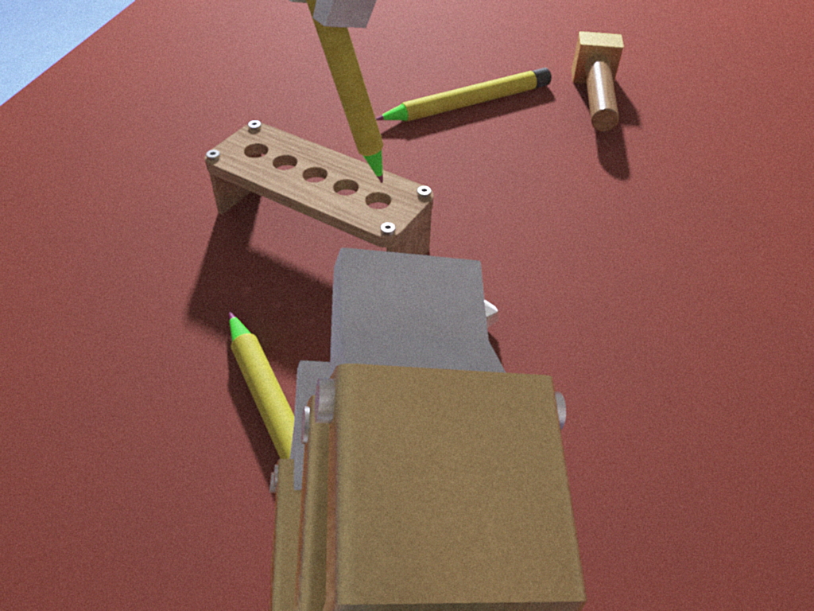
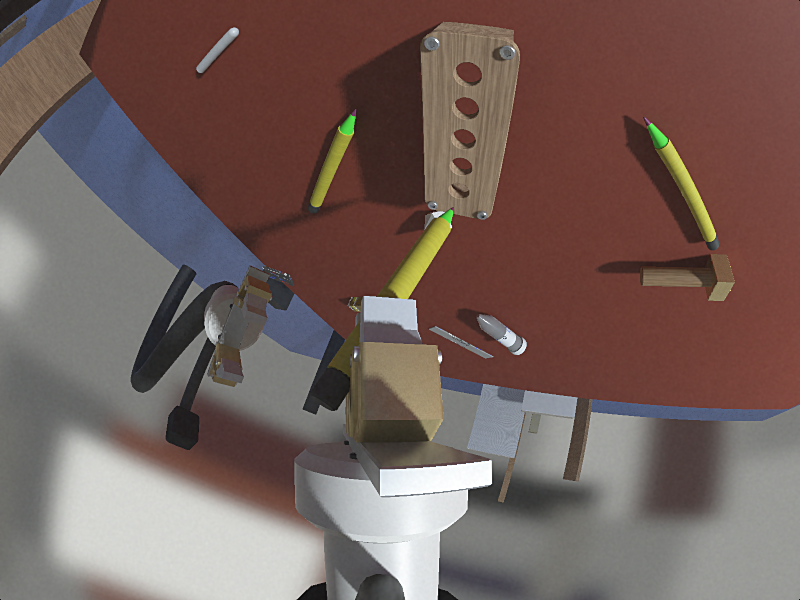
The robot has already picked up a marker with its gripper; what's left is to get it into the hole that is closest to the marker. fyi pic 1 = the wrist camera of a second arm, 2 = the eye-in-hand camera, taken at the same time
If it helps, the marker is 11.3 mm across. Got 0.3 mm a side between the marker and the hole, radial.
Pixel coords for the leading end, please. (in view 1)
(381, 182)
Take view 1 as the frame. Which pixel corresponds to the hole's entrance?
(378, 200)
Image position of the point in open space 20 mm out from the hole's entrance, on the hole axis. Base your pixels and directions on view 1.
(377, 164)
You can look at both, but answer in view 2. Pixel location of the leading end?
(453, 207)
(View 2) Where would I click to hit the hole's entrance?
(458, 191)
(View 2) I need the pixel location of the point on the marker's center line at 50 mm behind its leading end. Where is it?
(415, 263)
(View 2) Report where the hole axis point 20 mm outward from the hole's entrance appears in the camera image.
(452, 214)
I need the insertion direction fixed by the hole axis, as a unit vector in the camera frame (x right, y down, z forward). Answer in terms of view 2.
[0.30, -0.85, 0.43]
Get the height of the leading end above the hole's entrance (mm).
12 mm
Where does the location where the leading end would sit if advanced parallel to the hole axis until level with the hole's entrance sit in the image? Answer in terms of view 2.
(457, 194)
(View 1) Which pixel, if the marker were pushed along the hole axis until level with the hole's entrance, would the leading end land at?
(382, 203)
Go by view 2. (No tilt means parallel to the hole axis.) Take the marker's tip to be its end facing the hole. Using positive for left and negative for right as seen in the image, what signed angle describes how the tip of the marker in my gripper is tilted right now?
-11°
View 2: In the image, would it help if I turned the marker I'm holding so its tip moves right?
No
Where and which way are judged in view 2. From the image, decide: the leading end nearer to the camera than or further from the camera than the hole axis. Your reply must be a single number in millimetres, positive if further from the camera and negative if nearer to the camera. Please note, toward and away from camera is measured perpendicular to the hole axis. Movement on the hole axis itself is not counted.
+3
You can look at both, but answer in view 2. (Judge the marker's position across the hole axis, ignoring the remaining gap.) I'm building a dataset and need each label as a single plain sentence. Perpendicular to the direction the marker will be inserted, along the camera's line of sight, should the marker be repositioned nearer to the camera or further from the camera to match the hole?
It should be repositioned nearer to the camera.
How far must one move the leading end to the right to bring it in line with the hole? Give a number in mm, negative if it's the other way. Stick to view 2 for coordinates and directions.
+1
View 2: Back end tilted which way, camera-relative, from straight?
Toward the camera.
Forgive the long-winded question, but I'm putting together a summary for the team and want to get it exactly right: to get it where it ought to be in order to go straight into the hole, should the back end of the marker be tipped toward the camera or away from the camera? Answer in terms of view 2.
Away
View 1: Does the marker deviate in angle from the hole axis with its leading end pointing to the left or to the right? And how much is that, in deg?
Right, 14 deg
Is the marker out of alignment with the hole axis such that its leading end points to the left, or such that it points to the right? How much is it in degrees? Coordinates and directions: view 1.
Right, 14 deg
